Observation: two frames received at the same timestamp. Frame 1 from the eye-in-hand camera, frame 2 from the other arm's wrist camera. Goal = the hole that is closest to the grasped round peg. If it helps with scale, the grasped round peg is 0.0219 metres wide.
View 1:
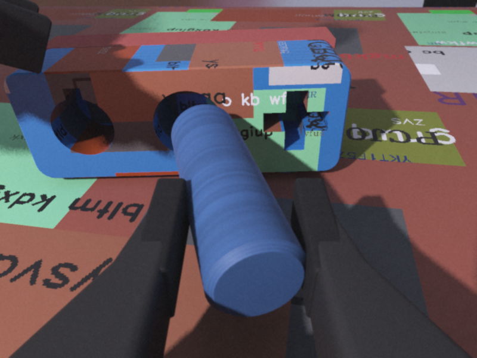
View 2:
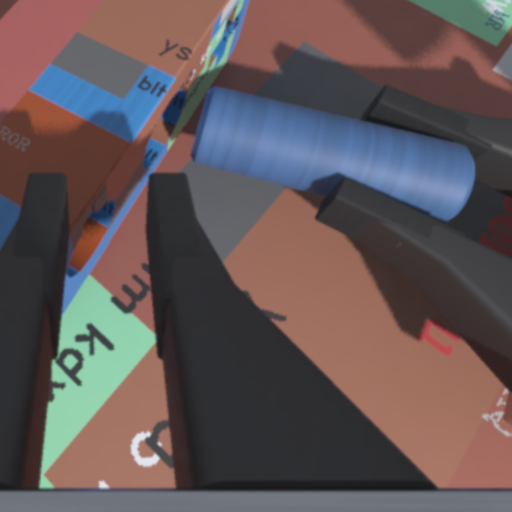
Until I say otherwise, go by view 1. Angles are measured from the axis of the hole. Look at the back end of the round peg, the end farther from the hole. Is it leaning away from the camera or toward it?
Toward it

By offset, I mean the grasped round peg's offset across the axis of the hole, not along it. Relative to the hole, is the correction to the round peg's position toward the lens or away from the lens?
Away from the lens

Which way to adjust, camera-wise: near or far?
Far.

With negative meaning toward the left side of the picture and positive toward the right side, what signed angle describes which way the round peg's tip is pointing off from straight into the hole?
-14°

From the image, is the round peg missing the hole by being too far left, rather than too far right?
No

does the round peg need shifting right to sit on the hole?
no
